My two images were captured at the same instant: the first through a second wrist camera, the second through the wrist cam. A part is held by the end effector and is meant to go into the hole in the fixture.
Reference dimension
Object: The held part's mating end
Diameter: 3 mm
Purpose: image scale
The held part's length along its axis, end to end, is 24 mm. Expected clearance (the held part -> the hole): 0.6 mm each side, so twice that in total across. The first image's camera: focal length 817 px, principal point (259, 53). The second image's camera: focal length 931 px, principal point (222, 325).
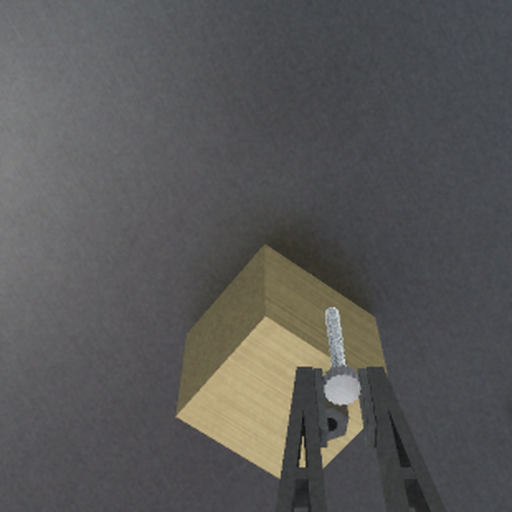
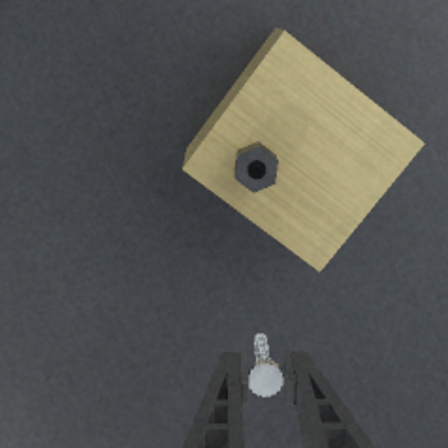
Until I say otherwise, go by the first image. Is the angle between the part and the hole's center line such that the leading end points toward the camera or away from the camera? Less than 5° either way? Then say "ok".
ok
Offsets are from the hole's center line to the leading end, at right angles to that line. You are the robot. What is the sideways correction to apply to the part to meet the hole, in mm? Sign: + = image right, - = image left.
-3.7 mm
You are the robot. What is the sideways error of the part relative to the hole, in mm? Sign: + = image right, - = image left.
+3.7 mm
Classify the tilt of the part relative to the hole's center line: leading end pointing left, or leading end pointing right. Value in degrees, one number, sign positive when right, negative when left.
0
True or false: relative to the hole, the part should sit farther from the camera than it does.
True
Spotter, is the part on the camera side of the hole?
Yes
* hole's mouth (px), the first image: (329, 424)
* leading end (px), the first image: (331, 312)
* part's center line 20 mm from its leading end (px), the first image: (340, 375)
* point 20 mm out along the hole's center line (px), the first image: (336, 493)
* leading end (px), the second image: (260, 339)
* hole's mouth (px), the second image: (256, 170)
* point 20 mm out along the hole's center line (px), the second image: (260, 186)
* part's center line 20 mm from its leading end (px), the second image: (264, 372)
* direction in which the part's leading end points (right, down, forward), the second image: [0.00, -0.32, 0.95]
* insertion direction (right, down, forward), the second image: [0.00, -0.32, 0.95]
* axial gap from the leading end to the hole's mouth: 6.7 mm
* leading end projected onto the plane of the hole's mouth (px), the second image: (259, 329)
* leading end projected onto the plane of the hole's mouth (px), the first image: (329, 294)
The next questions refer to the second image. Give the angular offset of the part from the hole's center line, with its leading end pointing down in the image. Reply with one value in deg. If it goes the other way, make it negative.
0
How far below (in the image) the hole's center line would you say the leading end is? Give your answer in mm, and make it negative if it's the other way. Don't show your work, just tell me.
36.7
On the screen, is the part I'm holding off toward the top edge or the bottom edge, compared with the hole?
bottom
